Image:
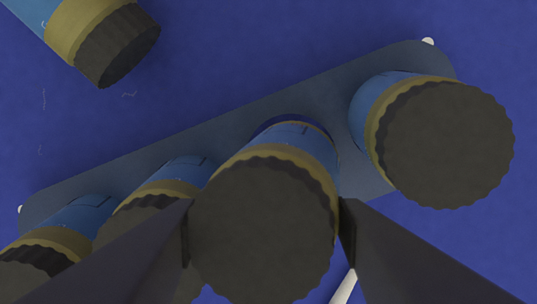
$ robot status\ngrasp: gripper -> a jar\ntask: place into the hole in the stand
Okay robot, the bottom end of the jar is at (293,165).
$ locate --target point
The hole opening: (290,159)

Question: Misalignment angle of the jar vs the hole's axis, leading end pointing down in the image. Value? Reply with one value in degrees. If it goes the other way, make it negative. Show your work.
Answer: Leading end at (293,165)
50 mm back along its center line: (275,203)
If it were straight, that would be at (296,206)
The difference has a component of 3.1 px up in the image
At about 3.31 px/mm, that's 3.1 / 3.31 = 0.9 mm
Its rear end leans asin(0.9 / 50) = 1° that way, so its leading end points down in the image
Answer: 1
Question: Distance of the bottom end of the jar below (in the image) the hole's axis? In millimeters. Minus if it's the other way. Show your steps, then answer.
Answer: Leading end at (293,165), hole at (290,159)
Gap along the axis ≈ 6.7 mm
Pushed straight in, it lands at (293,162)
Its miss has a component of 2.8 px down in the image
Scale that way ≈ 2.38 px/mm
Offset = 2.8 / 2.38 = 1.2 mm
Answer: 1.2
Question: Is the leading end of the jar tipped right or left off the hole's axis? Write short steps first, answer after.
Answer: Leading end at (293,165)
50 mm back along its center line: (275,203)
If it were straight, that would be at (296,206)
The difference has a component of 20.6 px left
At about 3.47 px/mm, that's 20.6 / 3.47 = 5.9 mm
Its rear end leans asin(5.9 / 50) = 7° that way, so its leading end points right
Answer: Right
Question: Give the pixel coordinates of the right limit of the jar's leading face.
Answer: (334,167)
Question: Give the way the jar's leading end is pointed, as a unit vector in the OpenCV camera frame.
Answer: [0.16, -0.19, 0.97]
